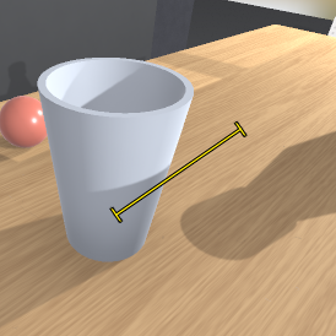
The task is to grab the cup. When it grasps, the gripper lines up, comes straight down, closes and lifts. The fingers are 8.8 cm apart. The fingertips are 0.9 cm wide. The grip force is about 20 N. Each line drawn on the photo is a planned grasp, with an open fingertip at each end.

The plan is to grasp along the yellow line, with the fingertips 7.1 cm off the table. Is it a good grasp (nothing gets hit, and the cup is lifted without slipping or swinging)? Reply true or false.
false
